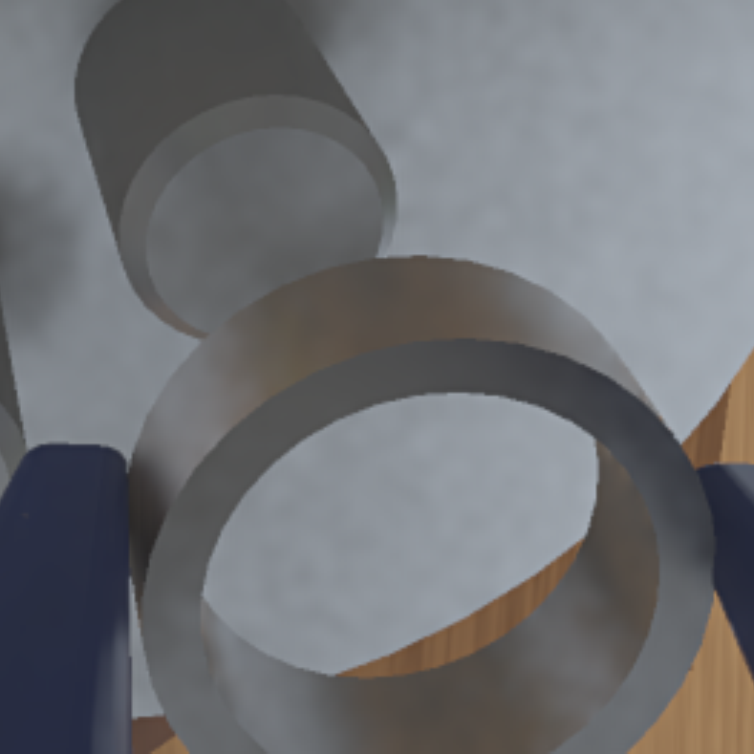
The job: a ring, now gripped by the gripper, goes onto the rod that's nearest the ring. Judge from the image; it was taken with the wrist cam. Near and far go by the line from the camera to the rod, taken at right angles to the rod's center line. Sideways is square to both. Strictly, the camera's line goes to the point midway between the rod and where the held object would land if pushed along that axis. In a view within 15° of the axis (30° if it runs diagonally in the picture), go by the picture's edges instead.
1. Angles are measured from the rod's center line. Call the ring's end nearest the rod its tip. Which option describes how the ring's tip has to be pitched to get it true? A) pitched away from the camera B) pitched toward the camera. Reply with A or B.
B

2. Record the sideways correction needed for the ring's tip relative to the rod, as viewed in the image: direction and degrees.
Left, 2°

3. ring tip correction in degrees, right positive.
-2

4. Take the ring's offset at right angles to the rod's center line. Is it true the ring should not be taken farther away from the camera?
No
